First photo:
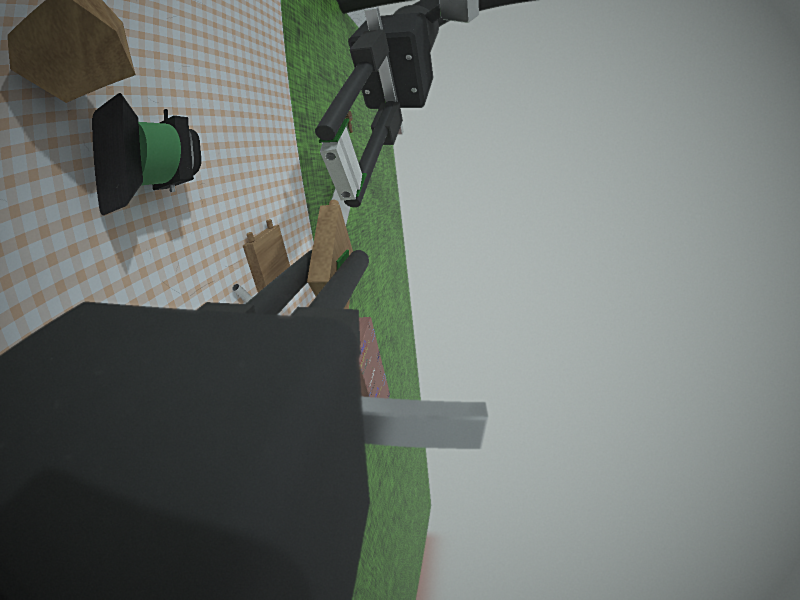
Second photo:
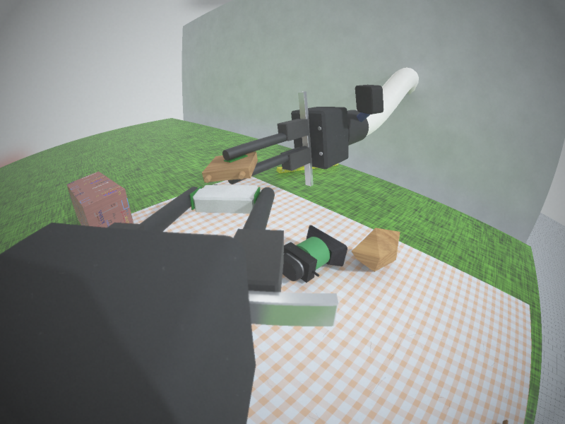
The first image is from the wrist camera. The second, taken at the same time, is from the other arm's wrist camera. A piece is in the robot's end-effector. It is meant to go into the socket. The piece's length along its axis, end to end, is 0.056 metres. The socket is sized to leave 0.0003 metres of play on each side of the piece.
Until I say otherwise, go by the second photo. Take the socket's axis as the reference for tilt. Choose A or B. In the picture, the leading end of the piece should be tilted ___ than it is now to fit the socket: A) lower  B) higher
B
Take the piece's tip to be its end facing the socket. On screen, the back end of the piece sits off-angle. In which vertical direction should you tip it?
Down
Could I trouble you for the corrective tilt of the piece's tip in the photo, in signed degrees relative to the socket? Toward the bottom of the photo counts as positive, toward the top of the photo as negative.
-2°
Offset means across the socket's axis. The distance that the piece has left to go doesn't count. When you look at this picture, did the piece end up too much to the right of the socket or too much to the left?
left
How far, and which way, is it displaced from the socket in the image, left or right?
14 mm left
